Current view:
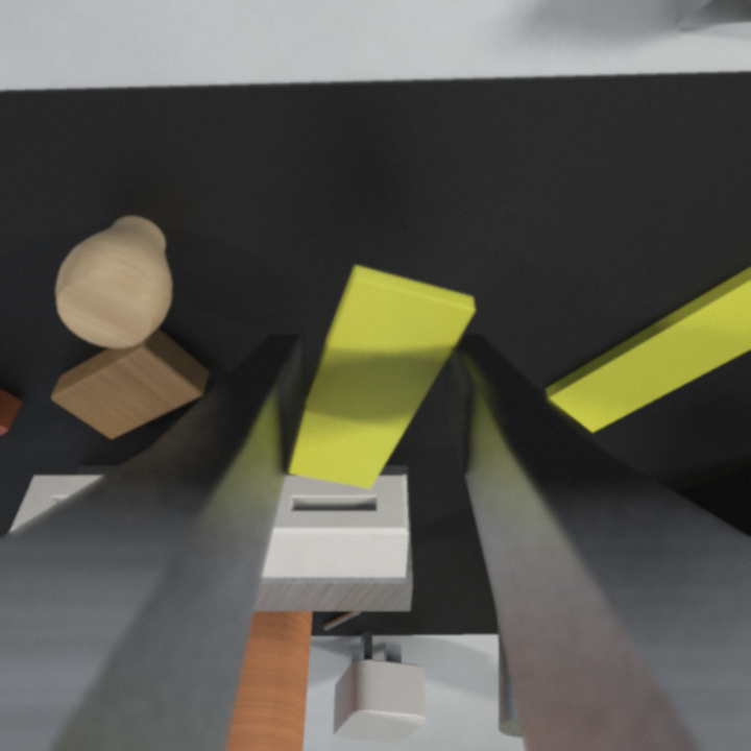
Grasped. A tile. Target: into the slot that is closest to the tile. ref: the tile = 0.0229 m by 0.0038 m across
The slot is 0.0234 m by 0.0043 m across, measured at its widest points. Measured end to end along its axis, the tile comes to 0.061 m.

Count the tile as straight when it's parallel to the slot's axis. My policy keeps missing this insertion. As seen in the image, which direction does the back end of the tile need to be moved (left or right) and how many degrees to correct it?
Left, 18 degrees

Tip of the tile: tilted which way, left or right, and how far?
18° to the left

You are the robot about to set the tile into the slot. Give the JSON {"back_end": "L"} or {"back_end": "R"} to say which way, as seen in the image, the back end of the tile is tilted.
{"back_end": "R"}

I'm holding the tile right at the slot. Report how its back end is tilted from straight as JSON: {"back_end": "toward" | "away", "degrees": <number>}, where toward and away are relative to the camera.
{"back_end": "toward", "degrees": 3}

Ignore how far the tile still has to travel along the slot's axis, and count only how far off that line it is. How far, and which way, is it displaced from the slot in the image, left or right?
1.5 mm left

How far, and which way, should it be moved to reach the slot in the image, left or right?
1.5 mm right

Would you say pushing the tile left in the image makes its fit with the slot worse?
Yes

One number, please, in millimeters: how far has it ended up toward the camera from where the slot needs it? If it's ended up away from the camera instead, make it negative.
+5.3 mm

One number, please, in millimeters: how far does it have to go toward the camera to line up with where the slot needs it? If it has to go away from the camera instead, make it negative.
-5.3 mm

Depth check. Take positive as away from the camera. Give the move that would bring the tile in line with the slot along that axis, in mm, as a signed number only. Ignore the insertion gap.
+5.3
